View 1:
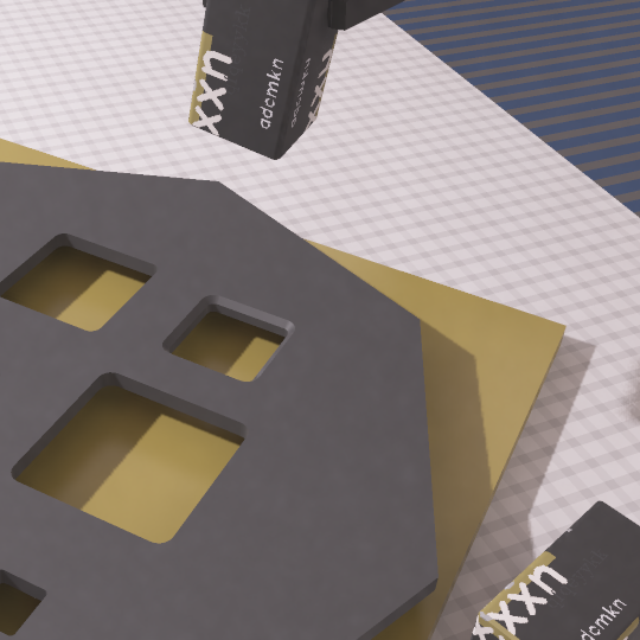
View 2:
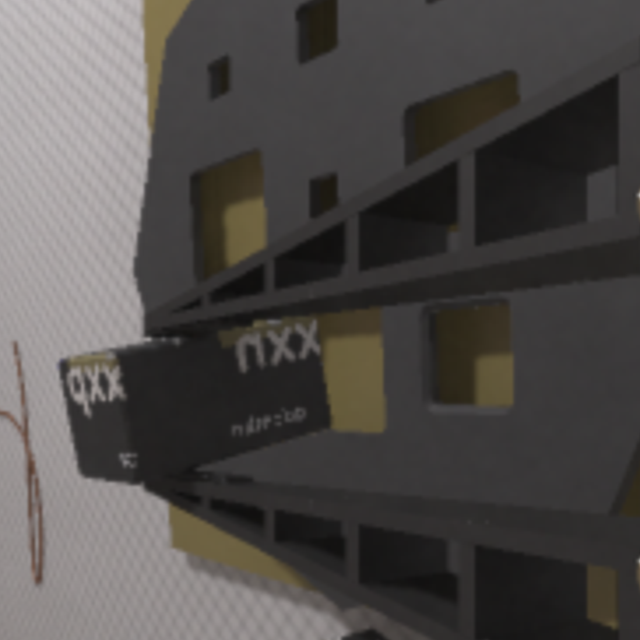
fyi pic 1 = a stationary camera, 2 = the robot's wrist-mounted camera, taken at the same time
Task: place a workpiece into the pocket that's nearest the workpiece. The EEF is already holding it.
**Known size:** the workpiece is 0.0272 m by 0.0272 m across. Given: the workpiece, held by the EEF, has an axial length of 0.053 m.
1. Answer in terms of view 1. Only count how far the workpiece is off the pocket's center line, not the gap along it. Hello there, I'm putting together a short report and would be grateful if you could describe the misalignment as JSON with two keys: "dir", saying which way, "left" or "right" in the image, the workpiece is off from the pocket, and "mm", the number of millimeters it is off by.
{"dir": "right", "mm": 3.1}

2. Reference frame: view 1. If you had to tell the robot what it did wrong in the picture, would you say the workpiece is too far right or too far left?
I'd say it's too far right.

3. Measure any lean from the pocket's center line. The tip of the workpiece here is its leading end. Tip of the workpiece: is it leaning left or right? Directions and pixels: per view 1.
Left.

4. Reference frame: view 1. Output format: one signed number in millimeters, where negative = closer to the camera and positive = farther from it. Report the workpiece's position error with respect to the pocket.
5.9

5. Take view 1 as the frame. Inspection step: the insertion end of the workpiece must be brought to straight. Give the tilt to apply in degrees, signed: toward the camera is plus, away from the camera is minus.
3°

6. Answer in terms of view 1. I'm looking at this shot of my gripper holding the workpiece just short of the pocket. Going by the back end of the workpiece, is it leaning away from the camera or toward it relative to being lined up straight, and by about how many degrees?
Toward the camera, 3°

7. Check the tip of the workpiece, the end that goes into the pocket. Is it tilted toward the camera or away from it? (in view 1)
Away from it
